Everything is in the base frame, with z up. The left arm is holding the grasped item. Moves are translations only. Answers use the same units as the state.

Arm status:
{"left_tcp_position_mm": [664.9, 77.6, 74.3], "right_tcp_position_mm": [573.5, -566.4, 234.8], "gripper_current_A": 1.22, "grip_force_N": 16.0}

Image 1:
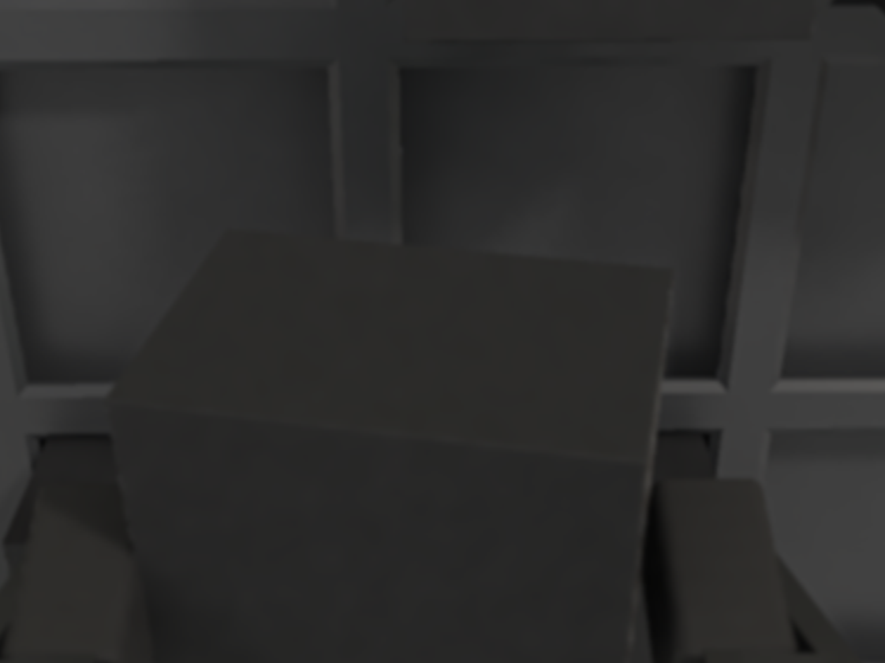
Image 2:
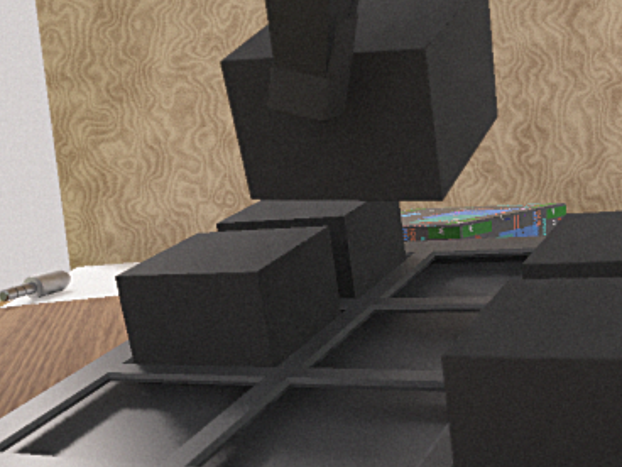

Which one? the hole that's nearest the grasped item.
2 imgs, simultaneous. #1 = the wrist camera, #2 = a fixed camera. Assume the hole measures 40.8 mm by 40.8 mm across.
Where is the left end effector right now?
[664.9, 77.6, 74.3]
